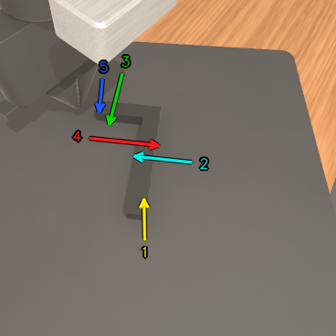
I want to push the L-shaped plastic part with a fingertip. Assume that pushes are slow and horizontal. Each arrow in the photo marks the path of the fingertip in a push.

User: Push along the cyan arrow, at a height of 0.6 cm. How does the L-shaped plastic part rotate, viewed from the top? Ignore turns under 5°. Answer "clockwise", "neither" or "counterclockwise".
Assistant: clockwise
